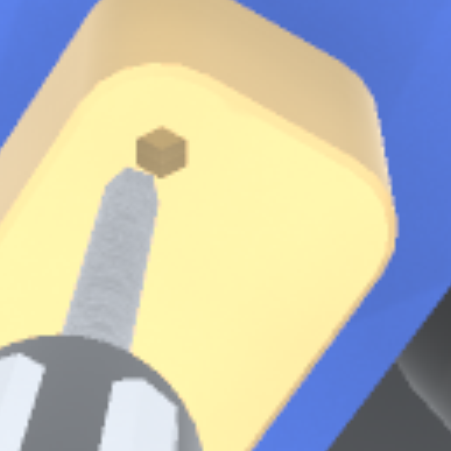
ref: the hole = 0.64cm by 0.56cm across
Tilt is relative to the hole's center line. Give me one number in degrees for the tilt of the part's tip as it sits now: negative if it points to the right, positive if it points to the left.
-2°

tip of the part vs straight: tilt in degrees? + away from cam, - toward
+13°

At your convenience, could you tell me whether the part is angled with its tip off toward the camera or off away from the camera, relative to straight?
Away

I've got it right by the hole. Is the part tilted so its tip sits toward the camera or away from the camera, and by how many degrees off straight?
Tip away from the camera, 13°

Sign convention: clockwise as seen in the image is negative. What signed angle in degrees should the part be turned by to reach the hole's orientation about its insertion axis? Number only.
-14

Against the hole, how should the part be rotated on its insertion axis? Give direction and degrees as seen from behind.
Clockwise 14°

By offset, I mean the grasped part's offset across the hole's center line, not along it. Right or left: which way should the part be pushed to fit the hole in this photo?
It should be pushed to the right.
